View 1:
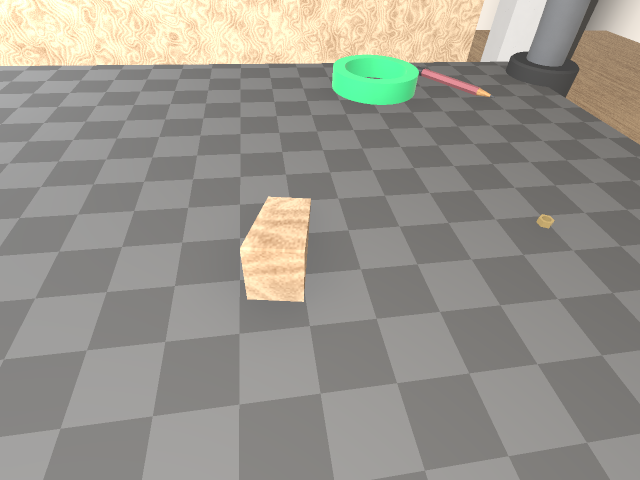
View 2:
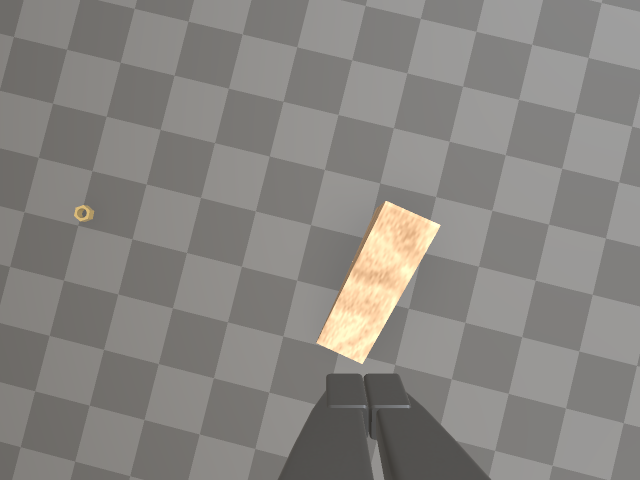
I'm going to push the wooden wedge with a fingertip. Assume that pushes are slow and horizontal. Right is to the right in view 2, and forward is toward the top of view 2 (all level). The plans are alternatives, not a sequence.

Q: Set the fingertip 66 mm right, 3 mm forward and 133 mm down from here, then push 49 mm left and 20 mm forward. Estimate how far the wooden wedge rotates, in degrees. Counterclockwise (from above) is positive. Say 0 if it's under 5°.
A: -42

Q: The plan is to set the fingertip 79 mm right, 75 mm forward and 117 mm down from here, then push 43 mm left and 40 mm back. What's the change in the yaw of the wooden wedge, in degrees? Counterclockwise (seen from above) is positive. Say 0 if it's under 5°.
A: 0

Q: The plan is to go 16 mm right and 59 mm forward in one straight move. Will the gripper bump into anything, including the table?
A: No.
